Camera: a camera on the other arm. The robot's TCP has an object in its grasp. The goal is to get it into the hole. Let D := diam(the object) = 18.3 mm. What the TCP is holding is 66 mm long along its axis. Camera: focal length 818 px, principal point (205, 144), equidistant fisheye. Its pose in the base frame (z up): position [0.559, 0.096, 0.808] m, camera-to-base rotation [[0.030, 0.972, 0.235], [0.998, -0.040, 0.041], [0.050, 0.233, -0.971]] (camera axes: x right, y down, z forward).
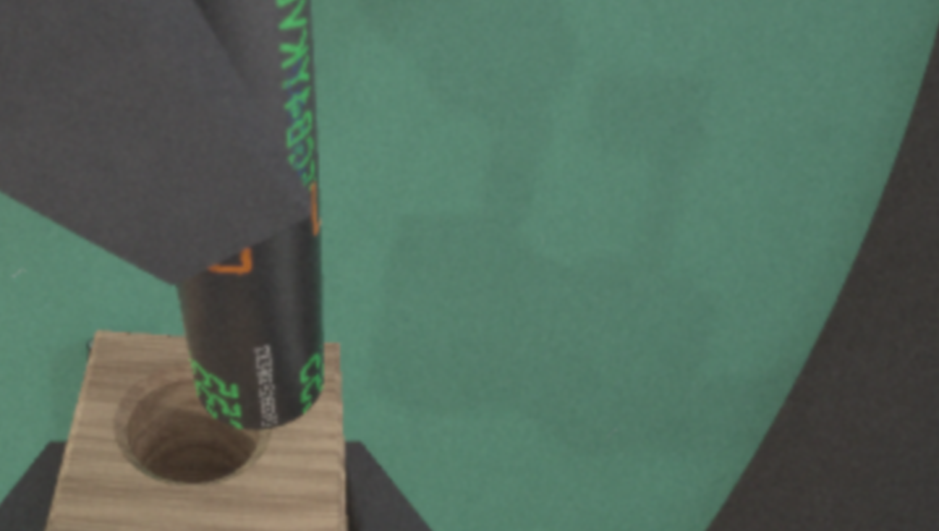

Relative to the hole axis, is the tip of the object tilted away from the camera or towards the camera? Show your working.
If it were straight, the object would be seen about 41° from end-on
It's seen about 39° from end-on
Its back end leans 41 - 39 = 2° towards the camera, so its tip points away from the camera
=> away

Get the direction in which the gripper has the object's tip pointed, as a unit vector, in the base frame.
[0.93, 0.10, -0.35]

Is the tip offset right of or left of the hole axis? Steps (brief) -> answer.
Tip at (259, 379), hole at (193, 421)
Gap along the axis ≈ 11.2 mm
Pushed straight in, it lands at (257, 427)
Its miss has a component of 64.1 px right
Scale that way ≈ 6.61 px/mm
Offset = 64.1 / 6.61 = 9.7 mm
=> right

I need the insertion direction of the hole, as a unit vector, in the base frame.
[0.95, 0.00, -0.32]

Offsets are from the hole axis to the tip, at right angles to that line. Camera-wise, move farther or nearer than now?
Farther

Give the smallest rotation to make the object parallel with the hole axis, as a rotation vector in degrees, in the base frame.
[-2, -2, -5]

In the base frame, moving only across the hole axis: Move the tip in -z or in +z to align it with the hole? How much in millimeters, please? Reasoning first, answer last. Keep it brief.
Move right ≈ -9.7 mm, along [0.03, 1.00, 0.08]
Move away from the camera ≈ 1.1 mm, along [-0.32, 0.08, -0.94]
z: -9.7 × 0.08 + 1.1 × -0.94 = -1.8 mm
=> 1.8 mm -z
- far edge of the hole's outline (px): (195, 372)
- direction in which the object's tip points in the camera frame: [0.11, 0.82, 0.56]
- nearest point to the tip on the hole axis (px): (191, 373)
